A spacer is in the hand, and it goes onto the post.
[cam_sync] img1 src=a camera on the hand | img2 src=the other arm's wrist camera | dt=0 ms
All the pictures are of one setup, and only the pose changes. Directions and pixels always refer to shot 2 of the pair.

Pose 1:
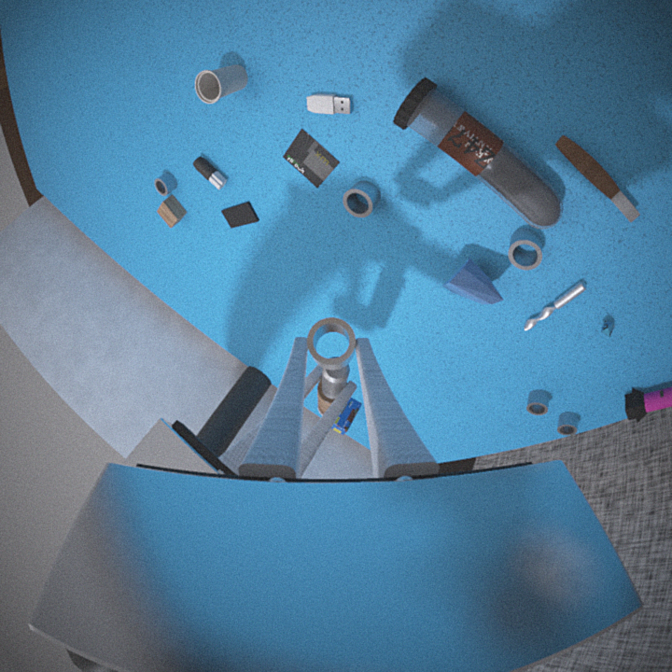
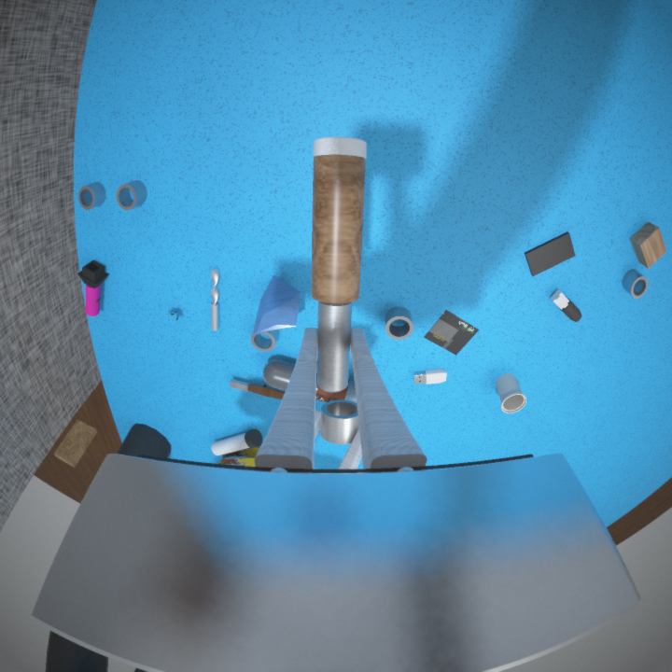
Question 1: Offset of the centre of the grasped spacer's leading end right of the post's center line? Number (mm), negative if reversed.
6
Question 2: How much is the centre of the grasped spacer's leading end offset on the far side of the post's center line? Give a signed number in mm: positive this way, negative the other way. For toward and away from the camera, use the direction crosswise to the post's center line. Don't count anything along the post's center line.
4
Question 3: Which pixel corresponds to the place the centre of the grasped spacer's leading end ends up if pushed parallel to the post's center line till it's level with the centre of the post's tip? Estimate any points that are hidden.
[343, 382]
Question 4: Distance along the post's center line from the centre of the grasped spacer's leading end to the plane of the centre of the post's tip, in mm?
18 mm

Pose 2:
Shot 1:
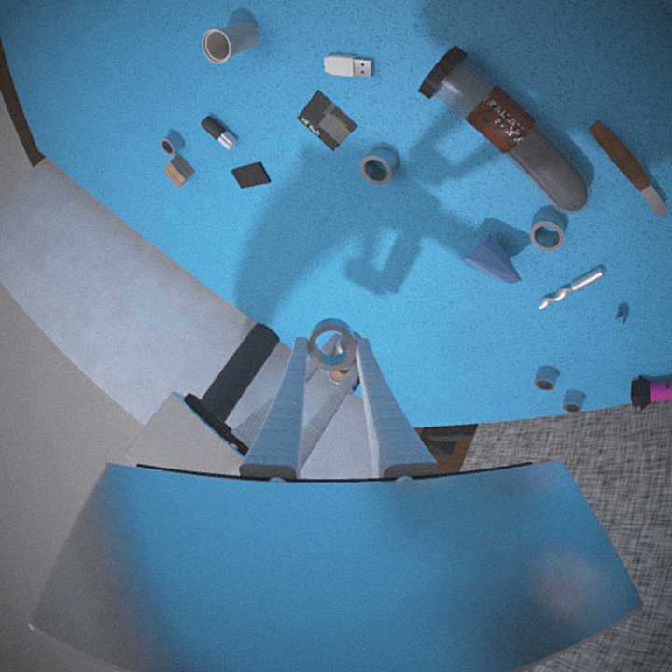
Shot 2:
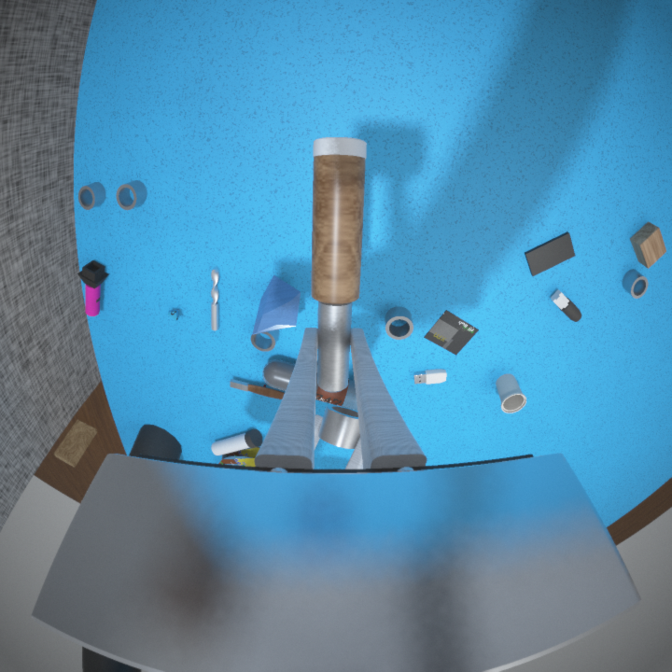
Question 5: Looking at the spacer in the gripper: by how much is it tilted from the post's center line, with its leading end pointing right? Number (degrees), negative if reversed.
14
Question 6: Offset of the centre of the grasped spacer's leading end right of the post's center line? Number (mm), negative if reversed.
9
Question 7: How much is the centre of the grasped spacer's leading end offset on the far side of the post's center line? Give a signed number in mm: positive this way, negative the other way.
-7
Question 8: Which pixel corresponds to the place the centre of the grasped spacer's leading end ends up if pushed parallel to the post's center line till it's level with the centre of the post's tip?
[349, 393]
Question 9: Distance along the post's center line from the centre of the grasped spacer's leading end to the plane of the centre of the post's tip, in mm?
12 mm

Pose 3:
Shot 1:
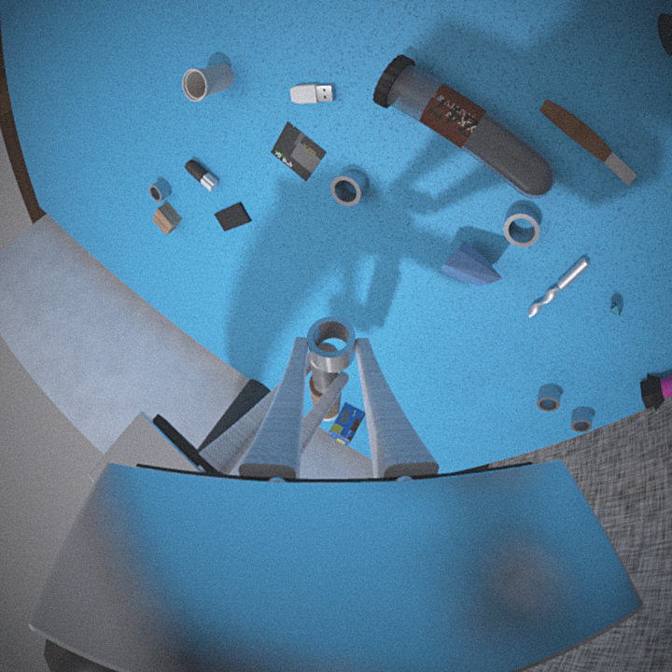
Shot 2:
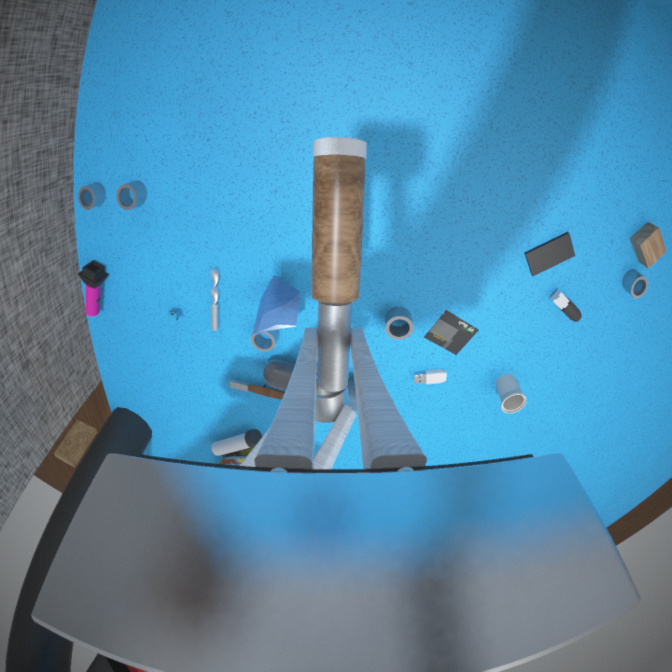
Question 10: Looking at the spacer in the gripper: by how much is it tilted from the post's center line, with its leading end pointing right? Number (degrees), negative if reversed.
-6
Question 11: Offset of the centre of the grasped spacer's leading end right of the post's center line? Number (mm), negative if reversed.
-4
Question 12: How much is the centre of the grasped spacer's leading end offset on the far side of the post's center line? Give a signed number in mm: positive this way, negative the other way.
3
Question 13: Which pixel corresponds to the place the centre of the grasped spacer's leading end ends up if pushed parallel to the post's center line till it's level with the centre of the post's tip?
[325, 383]
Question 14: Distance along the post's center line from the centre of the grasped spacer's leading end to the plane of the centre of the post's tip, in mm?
1 mm

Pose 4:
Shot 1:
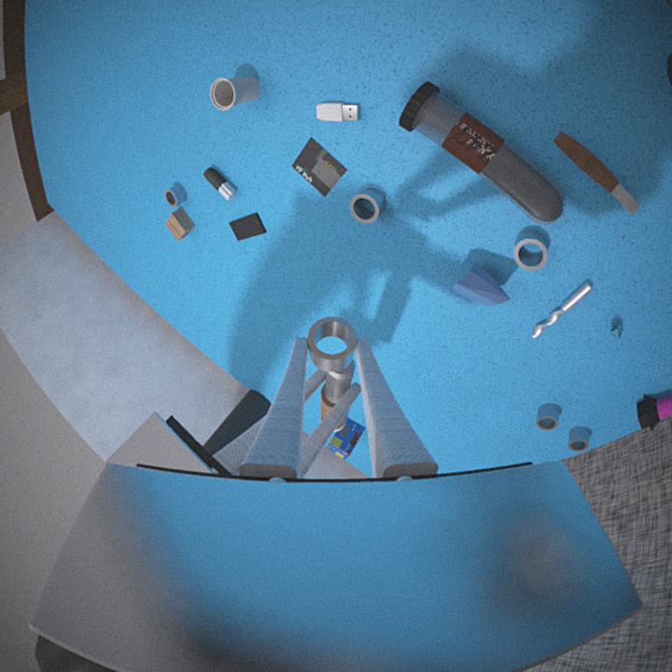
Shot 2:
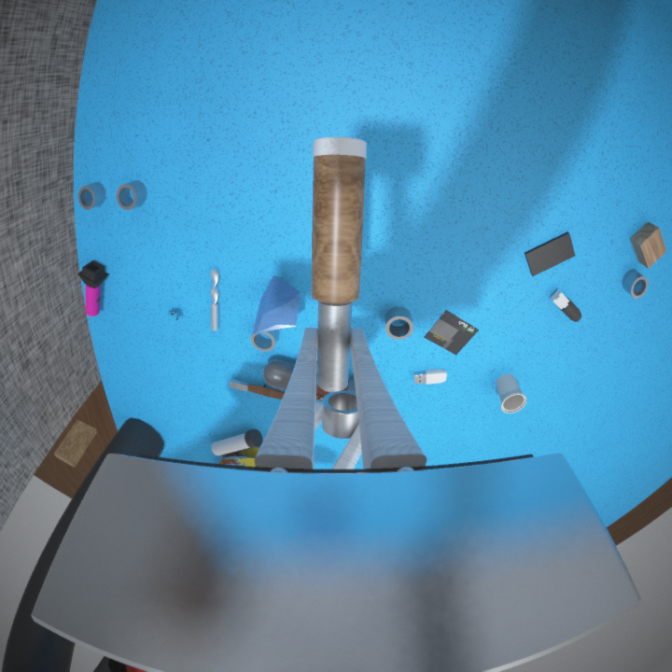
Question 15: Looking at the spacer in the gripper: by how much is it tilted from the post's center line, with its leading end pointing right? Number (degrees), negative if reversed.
0
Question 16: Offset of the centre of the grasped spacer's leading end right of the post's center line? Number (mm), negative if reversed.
7
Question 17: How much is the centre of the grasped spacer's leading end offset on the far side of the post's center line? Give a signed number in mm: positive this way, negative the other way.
0
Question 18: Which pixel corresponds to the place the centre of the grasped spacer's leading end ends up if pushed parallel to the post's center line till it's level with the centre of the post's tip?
[345, 387]
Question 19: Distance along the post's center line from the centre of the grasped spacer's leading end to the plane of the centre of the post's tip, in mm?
9 mm

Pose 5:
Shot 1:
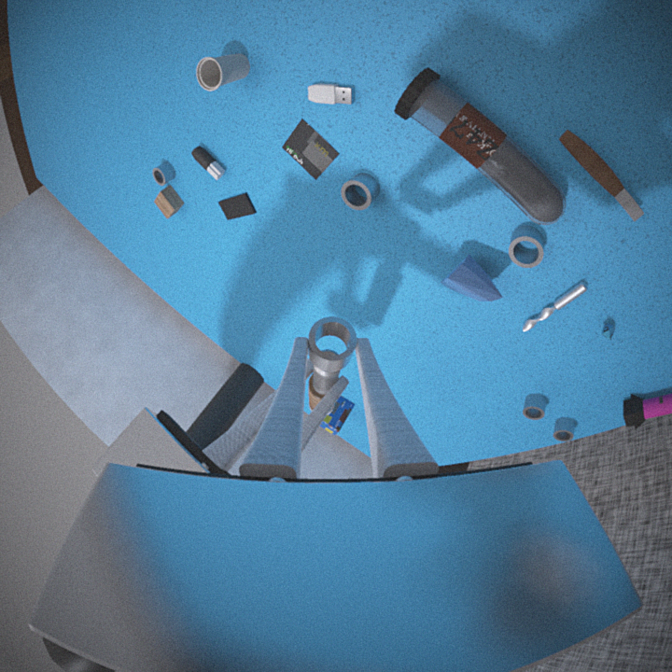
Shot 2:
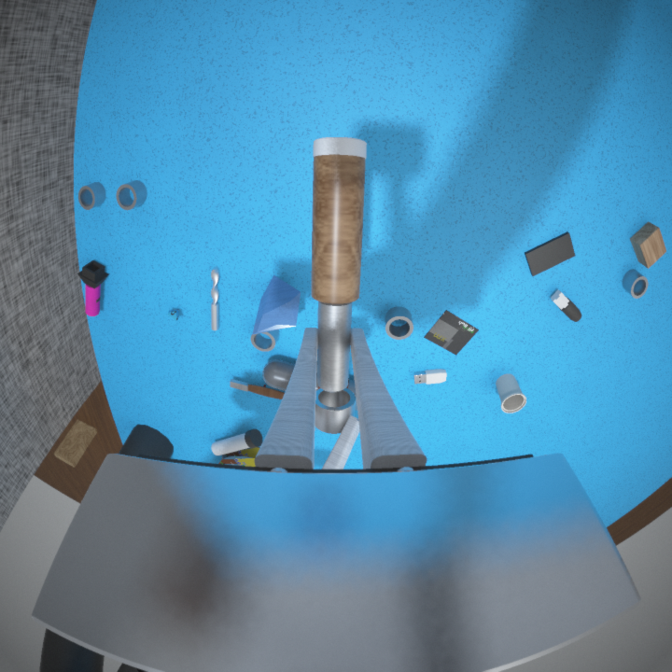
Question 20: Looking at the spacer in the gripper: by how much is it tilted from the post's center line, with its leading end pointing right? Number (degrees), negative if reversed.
0
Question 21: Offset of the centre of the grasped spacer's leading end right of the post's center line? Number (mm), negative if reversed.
1
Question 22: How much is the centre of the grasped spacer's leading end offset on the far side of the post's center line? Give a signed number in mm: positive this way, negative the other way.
3
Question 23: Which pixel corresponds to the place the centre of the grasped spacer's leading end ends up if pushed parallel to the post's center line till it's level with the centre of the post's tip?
[334, 383]
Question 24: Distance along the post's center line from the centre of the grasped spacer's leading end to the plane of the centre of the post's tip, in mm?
9 mm
